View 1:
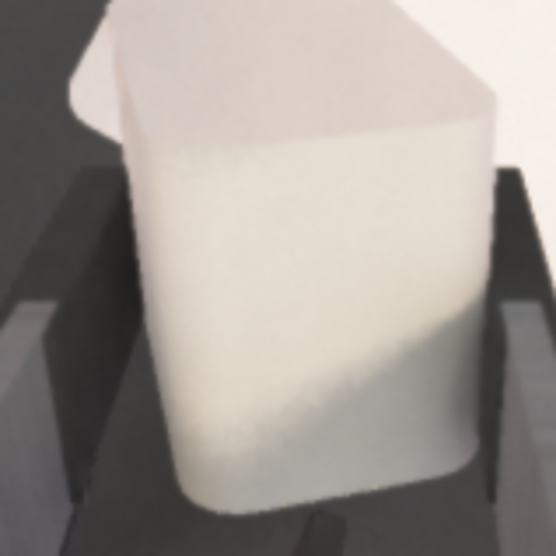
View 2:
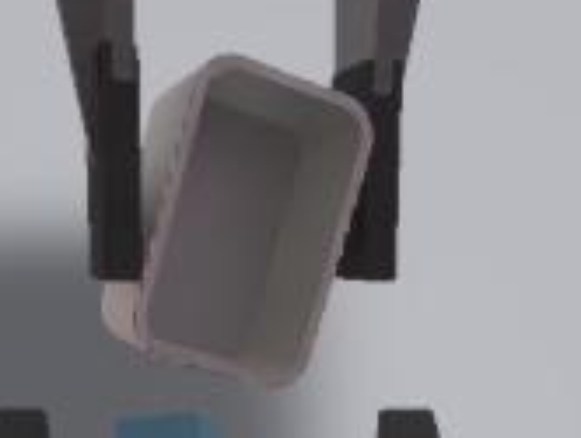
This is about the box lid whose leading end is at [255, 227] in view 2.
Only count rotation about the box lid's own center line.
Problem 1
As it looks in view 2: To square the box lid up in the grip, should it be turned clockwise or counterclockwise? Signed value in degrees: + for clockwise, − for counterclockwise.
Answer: -16
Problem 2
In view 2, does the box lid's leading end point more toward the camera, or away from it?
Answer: toward
